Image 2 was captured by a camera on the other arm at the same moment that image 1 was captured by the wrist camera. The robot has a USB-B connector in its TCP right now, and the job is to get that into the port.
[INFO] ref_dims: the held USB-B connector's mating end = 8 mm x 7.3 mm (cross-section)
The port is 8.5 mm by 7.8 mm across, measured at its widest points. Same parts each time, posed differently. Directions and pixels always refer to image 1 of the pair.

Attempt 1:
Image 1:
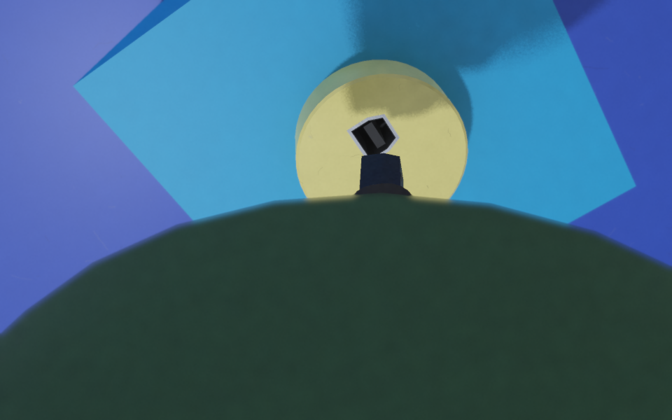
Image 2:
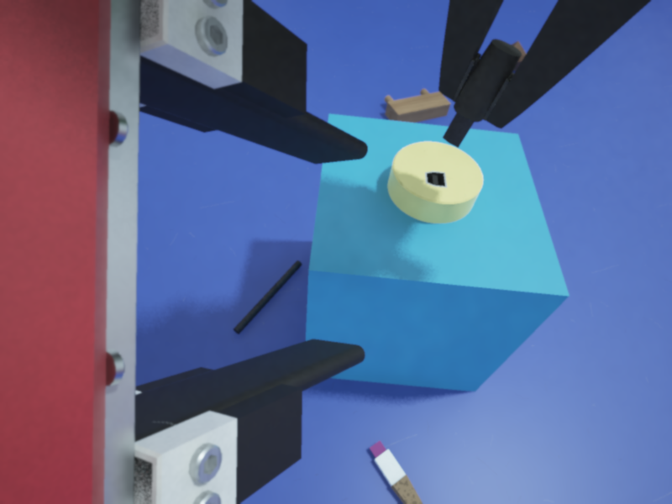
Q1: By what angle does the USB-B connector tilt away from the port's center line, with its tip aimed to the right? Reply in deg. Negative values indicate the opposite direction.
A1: 11
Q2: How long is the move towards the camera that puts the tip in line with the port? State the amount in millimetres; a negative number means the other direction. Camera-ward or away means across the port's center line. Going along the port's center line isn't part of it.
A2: -2.4
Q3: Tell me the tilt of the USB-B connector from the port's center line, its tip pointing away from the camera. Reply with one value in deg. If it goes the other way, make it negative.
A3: -7
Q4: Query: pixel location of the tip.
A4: [383, 169]
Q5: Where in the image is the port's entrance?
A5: [374, 136]
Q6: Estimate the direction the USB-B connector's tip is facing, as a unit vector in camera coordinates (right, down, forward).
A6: [0.07, -0.61, 0.79]

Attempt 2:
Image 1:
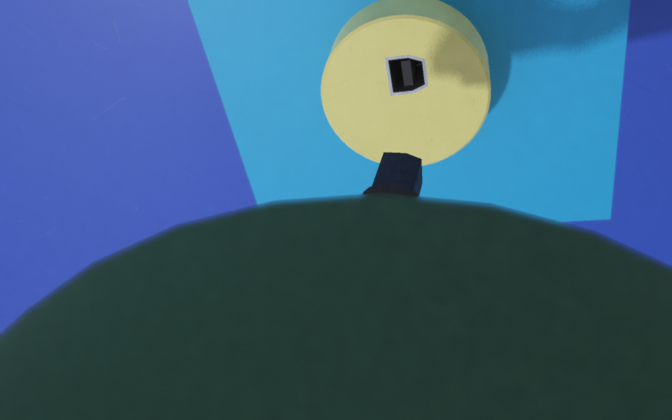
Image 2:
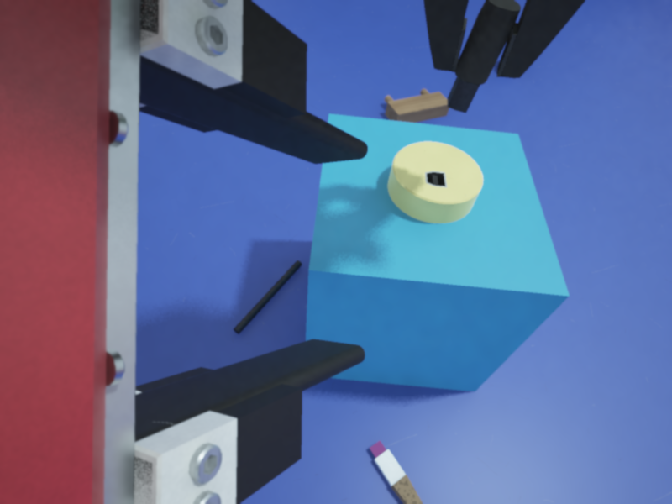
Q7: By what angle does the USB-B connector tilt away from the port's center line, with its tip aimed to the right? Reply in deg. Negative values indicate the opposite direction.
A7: 6
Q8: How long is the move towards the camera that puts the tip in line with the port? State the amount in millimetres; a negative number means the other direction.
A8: 3.0
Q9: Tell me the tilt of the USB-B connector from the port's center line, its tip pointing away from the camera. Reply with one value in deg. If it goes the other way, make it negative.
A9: -1
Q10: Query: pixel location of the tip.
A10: [403, 169]
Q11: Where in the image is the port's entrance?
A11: [407, 74]
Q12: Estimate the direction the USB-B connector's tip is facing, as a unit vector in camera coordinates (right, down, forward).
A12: [0.25, -0.62, 0.74]
